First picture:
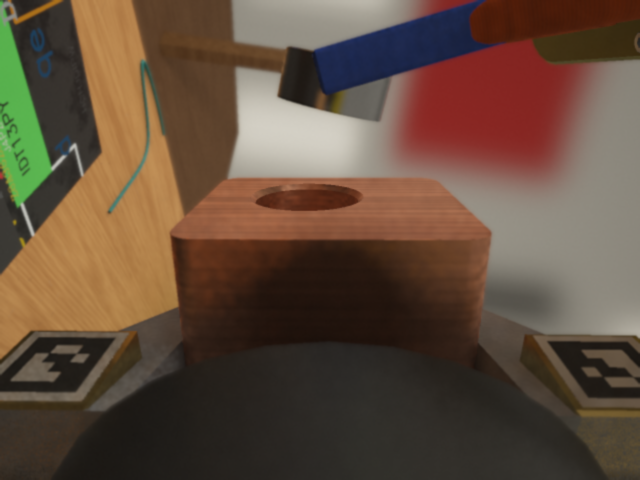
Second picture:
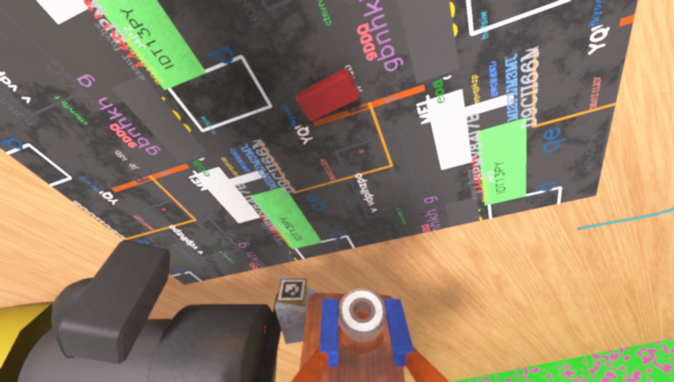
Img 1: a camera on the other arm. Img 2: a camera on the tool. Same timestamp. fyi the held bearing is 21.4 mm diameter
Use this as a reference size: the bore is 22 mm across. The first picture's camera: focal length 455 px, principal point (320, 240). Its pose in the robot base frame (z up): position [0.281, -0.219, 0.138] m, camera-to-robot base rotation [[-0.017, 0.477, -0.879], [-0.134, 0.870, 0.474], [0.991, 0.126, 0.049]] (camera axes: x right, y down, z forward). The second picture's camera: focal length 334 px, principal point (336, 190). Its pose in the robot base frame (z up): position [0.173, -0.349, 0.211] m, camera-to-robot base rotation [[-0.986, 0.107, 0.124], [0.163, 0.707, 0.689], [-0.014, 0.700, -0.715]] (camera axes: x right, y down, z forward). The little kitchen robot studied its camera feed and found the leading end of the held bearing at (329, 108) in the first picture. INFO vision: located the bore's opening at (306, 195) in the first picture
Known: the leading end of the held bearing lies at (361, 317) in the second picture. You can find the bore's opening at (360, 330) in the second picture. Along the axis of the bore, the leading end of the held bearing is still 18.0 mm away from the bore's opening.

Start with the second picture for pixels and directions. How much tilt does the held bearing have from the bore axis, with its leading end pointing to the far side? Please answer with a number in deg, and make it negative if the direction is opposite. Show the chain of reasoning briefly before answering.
Leading end at (361, 317)
10 mm back along its center line: (362, 309)
If it were straight, that would be at (362, 304)
The difference has a component of 4.5 px to the near side
At about 1.97 px/mm, that's 4.5 / 1.97 = 2.3 mm
Its tail end leans asin(2.3 / 10) = 13° that way, so its leading end points to the far side
=> 13
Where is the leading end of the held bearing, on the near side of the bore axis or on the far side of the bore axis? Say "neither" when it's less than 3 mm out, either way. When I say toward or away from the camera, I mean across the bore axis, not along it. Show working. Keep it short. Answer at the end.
The second picture: leading end at (361, 317), bore at (360, 330)
The first picture: leading end at (329, 108), bore at (306, 195)
Let g be the gap along the axis, d the offset away from the second picture's camera, and s the offset to the right in the second picture
s ≈ 0.2 mm
In the second picture it looks 5.3 mm out along the axis: 0.52 g + 0.86 d = 5.3
In the first picture it looks 17.4 mm out along the axis: 0.97 g + 0.03 d + 0.24 s = 17.4
Solving: g = 18.0 mm, d = -4.7 mm
=> near side
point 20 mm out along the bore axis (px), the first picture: (305, 98)
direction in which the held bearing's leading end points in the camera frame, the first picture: [-0.22, 0.92, 0.33]
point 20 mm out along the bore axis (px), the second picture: (361, 306)
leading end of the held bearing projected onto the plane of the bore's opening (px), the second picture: (360, 338)
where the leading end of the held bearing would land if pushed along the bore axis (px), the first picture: (328, 196)
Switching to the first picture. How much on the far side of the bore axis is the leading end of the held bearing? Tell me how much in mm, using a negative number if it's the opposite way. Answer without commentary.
-0.3
